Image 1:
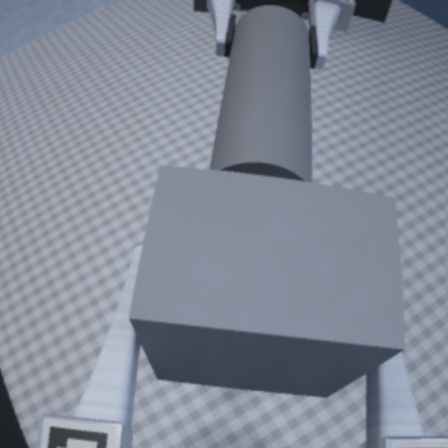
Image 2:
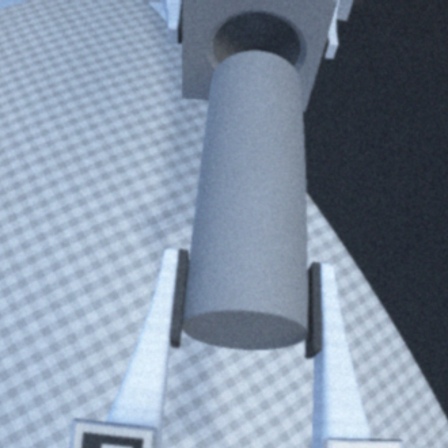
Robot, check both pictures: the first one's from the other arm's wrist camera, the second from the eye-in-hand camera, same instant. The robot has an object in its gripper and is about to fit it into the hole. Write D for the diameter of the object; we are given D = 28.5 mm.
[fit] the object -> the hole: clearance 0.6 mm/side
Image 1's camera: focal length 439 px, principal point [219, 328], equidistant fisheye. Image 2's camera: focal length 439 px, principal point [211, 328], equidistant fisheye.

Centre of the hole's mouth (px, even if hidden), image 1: [257, 239]
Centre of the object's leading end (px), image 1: [258, 197]
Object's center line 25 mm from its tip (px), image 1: [264, 133]
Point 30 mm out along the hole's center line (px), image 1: [264, 148]
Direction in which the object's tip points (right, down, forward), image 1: [-0.11, 0.93, -0.34]
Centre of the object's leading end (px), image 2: [256, 85]
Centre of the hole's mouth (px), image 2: [256, 51]
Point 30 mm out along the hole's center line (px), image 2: [256, 106]
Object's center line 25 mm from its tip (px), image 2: [254, 140]
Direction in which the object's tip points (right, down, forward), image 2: [0.08, -0.95, 0.31]
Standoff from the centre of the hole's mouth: 15.2 mm
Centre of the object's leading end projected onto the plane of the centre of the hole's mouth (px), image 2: [256, 59]
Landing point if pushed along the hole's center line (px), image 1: [254, 246]
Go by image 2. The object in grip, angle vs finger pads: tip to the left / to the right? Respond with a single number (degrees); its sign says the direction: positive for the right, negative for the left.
1
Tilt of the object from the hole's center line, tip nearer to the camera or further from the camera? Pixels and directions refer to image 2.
Nearer
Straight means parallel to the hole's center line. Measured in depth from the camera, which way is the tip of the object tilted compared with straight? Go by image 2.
Toward the camera
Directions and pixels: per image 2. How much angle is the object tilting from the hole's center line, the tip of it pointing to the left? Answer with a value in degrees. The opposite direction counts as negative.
-1
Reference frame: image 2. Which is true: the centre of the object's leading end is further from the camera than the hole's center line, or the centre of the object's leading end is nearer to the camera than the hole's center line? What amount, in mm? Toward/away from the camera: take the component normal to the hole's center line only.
3.6 mm further
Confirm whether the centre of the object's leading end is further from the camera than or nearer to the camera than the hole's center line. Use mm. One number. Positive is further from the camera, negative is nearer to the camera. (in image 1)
3.6
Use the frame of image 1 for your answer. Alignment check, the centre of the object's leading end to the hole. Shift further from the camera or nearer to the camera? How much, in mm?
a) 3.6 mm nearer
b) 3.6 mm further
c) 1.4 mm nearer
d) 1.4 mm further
a
